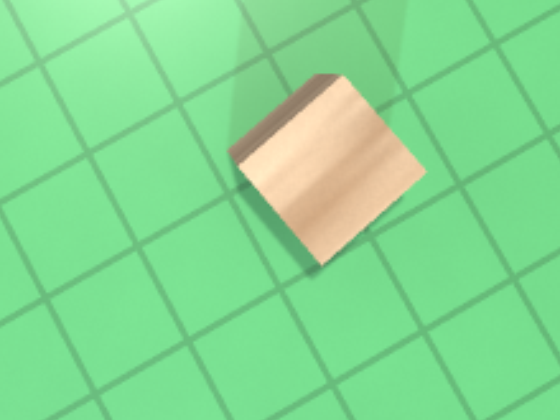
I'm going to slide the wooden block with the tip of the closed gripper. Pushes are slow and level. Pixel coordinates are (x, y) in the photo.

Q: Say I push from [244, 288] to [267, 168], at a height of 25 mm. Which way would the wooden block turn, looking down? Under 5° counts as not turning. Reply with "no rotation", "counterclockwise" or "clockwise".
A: clockwise
